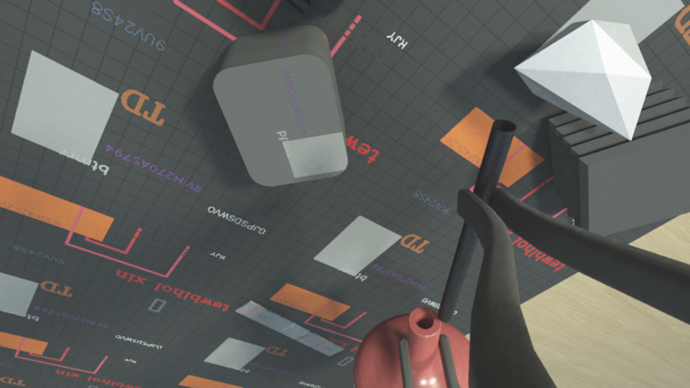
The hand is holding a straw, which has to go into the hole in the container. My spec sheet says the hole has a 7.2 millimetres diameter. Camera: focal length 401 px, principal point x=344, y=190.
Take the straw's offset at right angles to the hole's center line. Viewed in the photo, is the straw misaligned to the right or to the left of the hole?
Right

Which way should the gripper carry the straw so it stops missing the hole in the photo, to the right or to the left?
It should carry it to the left.

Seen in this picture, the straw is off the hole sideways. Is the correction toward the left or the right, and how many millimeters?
Toward the left, 7.2 mm

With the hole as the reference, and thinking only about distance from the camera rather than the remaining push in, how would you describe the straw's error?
Further from the camera than the target

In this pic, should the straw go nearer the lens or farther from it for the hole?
Nearer

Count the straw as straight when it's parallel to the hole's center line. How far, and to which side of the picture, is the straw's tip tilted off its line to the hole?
4° to the left

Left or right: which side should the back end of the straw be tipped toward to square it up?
Left
